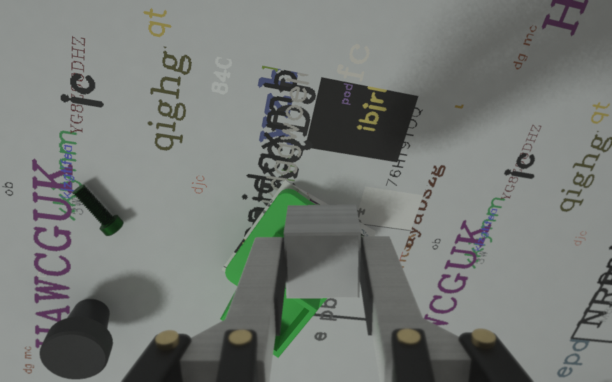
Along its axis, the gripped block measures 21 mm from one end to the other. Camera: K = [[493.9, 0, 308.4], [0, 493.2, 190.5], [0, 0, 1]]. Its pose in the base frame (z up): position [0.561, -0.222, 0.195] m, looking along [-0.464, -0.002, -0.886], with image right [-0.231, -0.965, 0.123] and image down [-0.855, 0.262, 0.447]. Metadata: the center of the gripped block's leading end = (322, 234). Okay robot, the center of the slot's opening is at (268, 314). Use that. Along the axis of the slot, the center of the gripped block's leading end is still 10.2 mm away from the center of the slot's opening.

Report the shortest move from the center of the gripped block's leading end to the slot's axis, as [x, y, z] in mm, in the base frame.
[-31.8, 29.6, 1.2]

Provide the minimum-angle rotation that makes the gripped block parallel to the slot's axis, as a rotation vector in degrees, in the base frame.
[-5, 6, 0]

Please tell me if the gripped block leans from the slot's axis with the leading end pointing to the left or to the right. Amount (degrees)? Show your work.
Leading end at (322, 234)
20 mm back along its center line: (322, 264)
If it were straight, that would be at (315, 260)
The difference has a component of 8.3 px to the right
At about 3.4 px/mm, that's 8.3 / 3.4 = 2.4 mm
Its rear end leans asin(2.4 / 20) = 7° that way, so its leading end points to the left
Final answer: 7 deg left

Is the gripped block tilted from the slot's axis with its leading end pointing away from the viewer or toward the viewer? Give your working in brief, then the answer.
If it were straight, the gripped block would be seen about 23° from end-on
It's seen about 26° from end-on
Its rear end leans 26 - 23 = 3° away from the viewer, so its leading end points toward the viewer
Final answer: toward

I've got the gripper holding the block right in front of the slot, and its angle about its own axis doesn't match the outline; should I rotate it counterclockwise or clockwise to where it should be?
Rotate it 35° clockwise.

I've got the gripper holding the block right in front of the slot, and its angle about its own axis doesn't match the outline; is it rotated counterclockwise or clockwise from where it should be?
It's rotated 35° counterclockwise from where it should be.

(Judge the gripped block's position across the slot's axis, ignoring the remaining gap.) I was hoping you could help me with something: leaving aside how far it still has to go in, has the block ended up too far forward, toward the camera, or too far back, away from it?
forward

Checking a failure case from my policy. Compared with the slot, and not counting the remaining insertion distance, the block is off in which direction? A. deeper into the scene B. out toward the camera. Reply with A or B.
B

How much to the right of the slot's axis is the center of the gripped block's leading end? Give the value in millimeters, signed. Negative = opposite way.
9.2

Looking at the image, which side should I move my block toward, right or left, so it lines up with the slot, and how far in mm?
Left, 9.2 mm

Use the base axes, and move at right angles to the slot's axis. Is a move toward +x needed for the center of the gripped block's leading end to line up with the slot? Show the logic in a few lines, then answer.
Move to the right ≈ -9.2 mm, along [-0.48, -0.83, 0.28]
Move away from the viewer ≈ 42.5 mm, along [-0.85, 0.52, 0.09]
x: -9.2 × -0.48 + 42.5 × -0.85 = -31.7 mm
Final answer: no

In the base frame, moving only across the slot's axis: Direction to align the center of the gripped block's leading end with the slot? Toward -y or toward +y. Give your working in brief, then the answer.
Move to the right ≈ -9.2 mm, along [-0.48, -0.83, 0.28]
Move away from the viewer ≈ 42.5 mm, along [-0.85, 0.52, 0.09]
y: -9.2 × -0.83 + 42.5 × 0.52 = 29.7 mm
Final answer: +y

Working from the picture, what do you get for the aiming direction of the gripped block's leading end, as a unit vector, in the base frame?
[-0.13, -0.11, -0.99]
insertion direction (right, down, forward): [0.12, -0.29, 0.95]
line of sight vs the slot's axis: 33 deg
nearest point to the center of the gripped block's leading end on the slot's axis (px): (262, 329)
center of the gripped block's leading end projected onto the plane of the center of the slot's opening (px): (324, 223)
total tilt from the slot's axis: 7 deg
